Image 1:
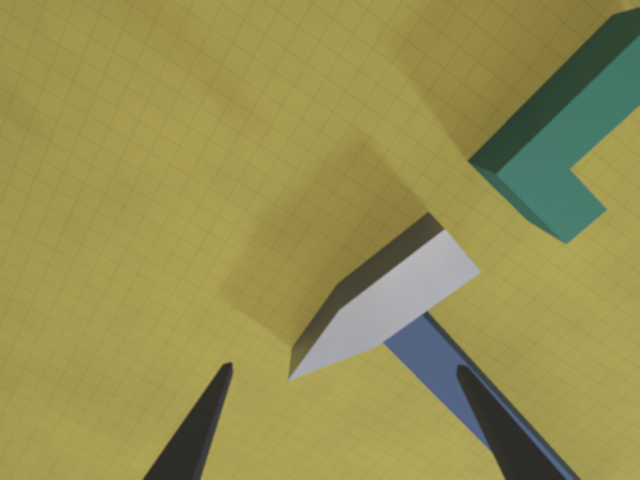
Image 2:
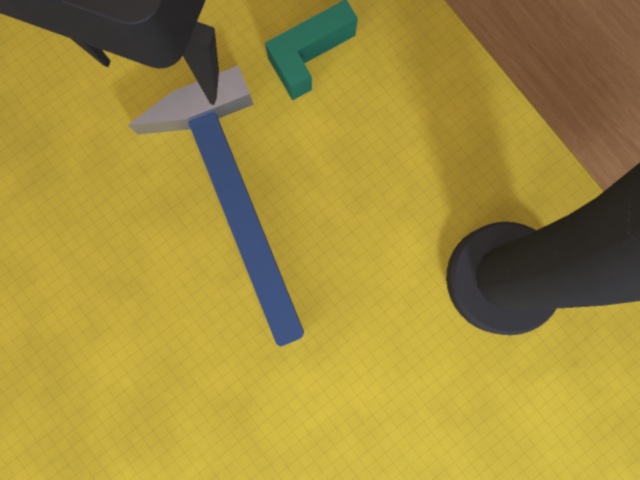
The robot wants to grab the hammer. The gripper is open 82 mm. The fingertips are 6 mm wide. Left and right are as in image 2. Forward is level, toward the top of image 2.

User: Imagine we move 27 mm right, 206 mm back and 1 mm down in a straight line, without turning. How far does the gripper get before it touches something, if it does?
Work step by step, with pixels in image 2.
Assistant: Path of the gripper's tip: (160, 82) to (190, 363)
Height above the table: 57 mm to 56 mm
Nothing is in the way.
Answer: All the way
